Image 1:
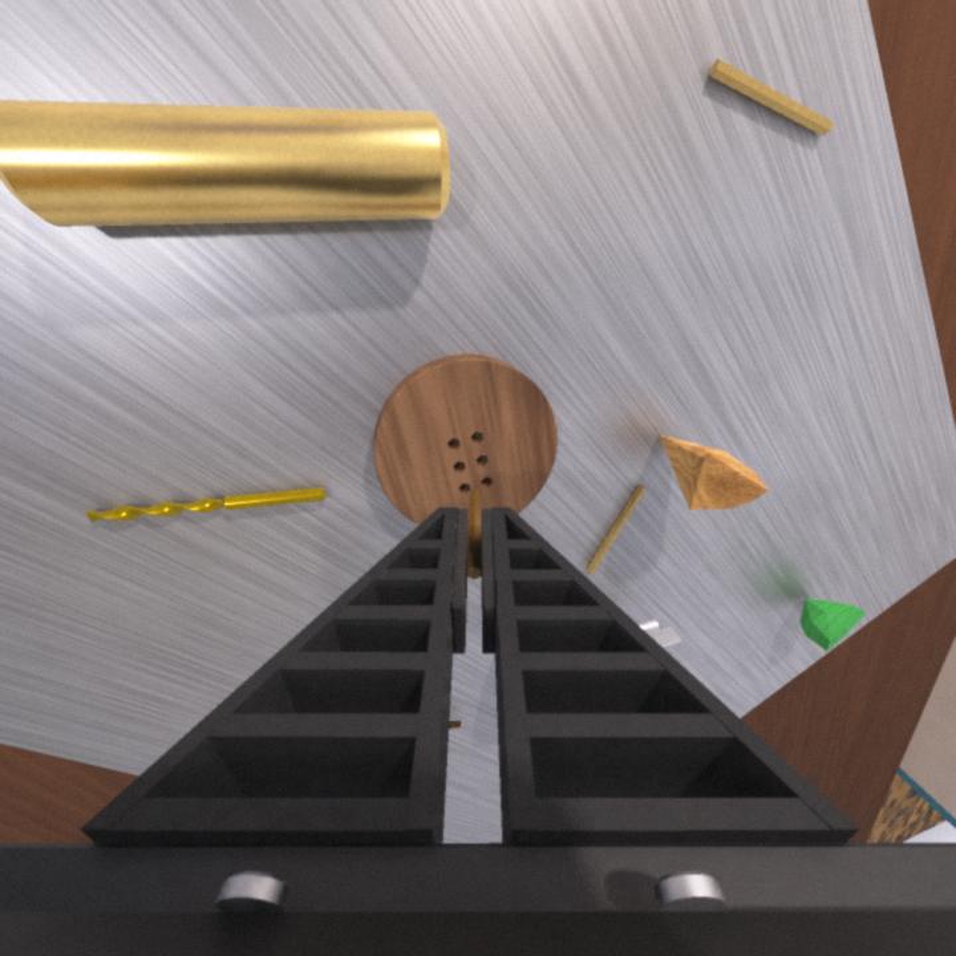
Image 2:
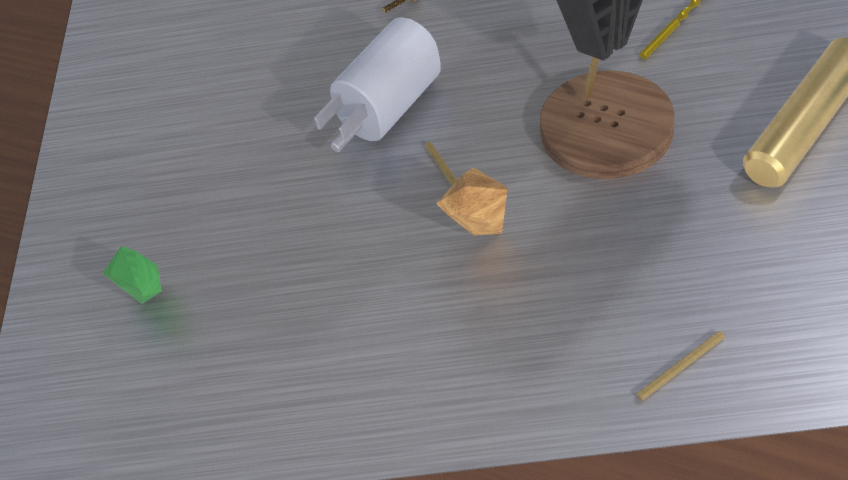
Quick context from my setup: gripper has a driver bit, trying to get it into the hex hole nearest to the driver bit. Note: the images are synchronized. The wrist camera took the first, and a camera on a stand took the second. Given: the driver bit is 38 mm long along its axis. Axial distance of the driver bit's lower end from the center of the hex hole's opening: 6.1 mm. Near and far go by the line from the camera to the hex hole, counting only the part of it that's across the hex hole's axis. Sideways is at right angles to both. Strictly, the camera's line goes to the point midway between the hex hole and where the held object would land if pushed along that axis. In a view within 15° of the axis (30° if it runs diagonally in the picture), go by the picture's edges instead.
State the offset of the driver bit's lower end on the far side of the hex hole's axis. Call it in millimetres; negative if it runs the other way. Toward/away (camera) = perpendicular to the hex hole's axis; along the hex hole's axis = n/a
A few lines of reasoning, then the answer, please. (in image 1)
Image 1: tip at (475, 493), hex hole at (464, 488)
Image 2: tip at (587, 96), hex hole at (587, 103)
Let g be the gap along the axis, d the offset away from image 1's camera, and s the offset to the right in image 1
s ≈ 2.1 mm
In image 1 it looks 2.3 mm out along the axis: 0.5 g + 0.87 d - 0.02 s = 2.3
In image 2 it looks 2.7 mm out along the axis: 0.71 g + 0.19 d - 0.68 s = 2.7
Solving: g = 6.0 mm, d = -0.8 mm
Answer: -0.8
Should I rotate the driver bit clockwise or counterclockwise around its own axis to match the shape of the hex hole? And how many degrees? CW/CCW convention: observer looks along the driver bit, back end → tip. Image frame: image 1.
Hard to tell from this view: probably between 13° clockwise and 16° counterclockwise. A closer look or another angle would help.
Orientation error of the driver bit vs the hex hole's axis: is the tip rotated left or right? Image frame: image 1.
Right
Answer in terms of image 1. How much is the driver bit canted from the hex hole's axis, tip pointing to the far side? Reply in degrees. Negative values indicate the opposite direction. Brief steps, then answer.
Tip at (475, 493)
30 mm back along its center line: (474, 550)
If it were straight, that would be at (505, 557)
The difference has a component of 16.6 px to the near side
At about 3.65 px/mm, that's 16.6 / 3.65 = 4.5 mm
Its back end leans asin(4.5 / 30) = 9° that way, so its tip points to the far side
Answer: 9
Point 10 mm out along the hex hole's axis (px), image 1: (472, 505)
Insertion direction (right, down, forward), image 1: [-0.23, -0.43, 0.87]
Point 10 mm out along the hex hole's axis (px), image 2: (586, 85)
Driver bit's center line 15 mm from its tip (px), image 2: (593, 65)
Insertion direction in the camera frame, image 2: [0.14, 0.62, 0.77]
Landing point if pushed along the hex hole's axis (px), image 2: (587, 107)
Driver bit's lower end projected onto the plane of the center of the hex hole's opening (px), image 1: (470, 483)
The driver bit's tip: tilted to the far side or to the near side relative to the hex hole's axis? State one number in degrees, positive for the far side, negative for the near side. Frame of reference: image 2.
-8
